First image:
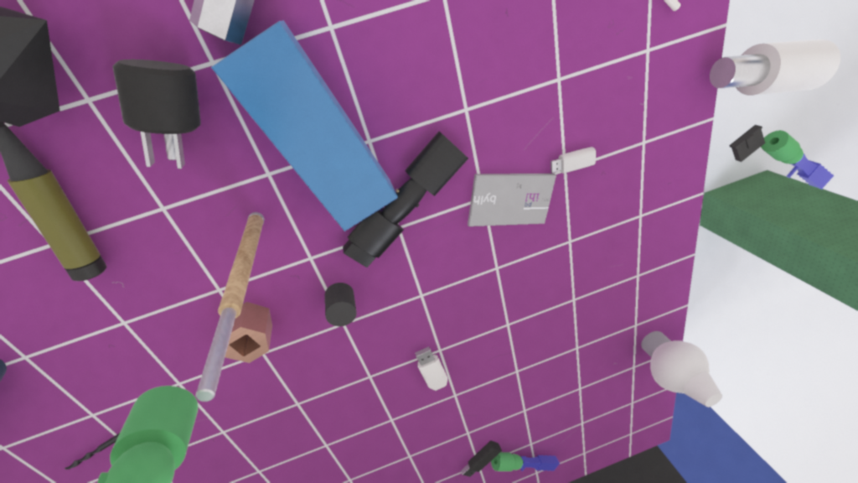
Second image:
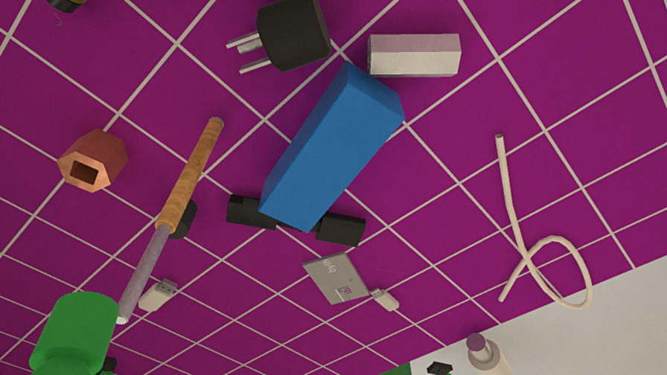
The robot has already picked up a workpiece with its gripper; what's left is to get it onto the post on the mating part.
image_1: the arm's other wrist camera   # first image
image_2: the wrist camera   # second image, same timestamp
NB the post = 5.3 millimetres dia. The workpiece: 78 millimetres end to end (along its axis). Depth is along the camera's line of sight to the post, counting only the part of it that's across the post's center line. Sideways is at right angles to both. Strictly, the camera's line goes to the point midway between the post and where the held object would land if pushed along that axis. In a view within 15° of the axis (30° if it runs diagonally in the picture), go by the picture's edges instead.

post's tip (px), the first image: (204, 396)
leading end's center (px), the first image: (166, 408)
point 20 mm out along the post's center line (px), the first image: (187, 456)
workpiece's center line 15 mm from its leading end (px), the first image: (151, 448)
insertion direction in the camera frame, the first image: [-0.24, -0.48, 0.85]
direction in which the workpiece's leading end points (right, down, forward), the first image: [-0.32, -0.34, 0.89]
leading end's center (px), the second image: (88, 308)
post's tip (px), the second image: (119, 320)
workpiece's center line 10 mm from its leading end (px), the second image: (76, 338)
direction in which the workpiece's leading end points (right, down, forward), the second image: [-0.17, -0.61, 0.77]
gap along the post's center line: 1 mm
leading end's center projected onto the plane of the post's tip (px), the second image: (90, 303)
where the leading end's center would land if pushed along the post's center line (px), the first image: (168, 404)
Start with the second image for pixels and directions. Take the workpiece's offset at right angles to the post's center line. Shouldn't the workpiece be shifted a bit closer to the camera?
No
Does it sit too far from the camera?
No.
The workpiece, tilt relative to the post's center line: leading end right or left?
left
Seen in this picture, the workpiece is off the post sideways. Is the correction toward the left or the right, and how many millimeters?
Toward the right, 10 mm
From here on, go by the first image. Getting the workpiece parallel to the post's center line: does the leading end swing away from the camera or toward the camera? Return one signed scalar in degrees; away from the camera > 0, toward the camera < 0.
-9
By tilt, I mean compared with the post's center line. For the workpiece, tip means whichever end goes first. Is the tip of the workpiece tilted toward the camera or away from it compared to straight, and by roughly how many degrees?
Away from the camera, 9°
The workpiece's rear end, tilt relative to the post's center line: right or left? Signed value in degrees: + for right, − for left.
0
